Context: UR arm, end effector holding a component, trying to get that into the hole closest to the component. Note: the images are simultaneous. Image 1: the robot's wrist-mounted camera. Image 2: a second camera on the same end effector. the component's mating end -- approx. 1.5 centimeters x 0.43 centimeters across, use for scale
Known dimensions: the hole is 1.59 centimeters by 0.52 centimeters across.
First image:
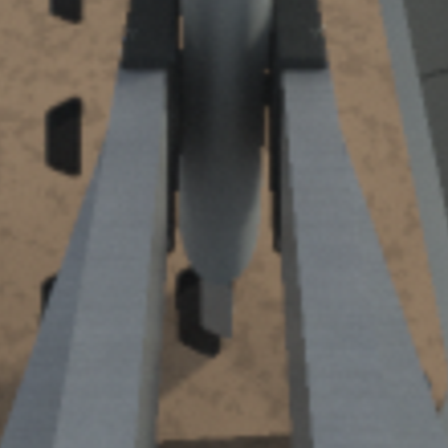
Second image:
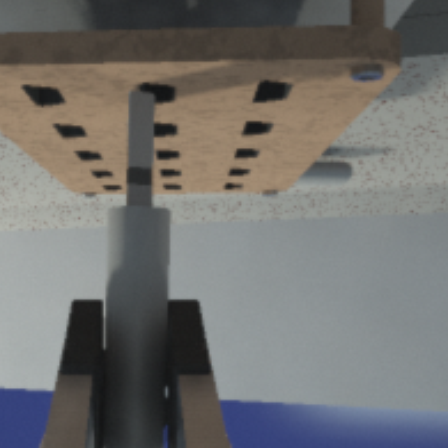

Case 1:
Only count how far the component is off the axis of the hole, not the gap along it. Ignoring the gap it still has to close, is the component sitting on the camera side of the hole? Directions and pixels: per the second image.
No

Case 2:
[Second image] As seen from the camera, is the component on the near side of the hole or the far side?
far

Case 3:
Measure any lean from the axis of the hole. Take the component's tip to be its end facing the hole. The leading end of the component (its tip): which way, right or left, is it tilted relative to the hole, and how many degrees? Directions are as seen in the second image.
Right, 2°

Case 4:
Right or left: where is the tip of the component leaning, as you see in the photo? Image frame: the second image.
right

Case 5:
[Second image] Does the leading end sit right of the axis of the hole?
No

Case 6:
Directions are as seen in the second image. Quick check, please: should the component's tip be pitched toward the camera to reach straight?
No
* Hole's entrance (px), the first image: [196, 306]
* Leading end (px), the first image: [216, 296]
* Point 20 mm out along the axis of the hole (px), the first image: [194, 220]
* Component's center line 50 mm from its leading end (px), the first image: [224, 41]
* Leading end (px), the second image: [141, 98]
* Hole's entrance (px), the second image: [158, 94]
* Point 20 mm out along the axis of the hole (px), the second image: [158, 212]
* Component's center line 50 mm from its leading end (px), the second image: [135, 391]
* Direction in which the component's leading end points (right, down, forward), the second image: [0.02, -1.00, -0.04]
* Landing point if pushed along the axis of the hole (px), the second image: [141, 96]
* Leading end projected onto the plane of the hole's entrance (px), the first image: [216, 298]

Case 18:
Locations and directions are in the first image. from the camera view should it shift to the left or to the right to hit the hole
to the left

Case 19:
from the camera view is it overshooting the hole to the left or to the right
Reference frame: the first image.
to the right

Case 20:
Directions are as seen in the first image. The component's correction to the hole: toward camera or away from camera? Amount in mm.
Toward camera, 1.2 mm.

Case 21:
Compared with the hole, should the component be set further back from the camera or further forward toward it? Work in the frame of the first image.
Further forward
